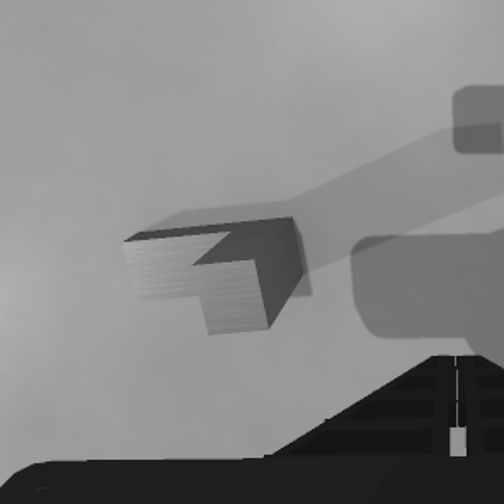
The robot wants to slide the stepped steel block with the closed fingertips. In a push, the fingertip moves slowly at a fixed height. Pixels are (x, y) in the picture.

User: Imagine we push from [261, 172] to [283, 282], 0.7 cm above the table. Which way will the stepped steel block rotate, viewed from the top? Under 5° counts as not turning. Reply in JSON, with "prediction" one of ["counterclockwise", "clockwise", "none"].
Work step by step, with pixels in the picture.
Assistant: In the picture, it goes mostly down.
The center of mass is at [230, 267]. Projected to the push's height, it's at [241, 256].
The push's line passes right of the center of mass.
Pushing down, right of the center of mass, turns it clockwise.
Answer: {"prediction": "clockwise"}
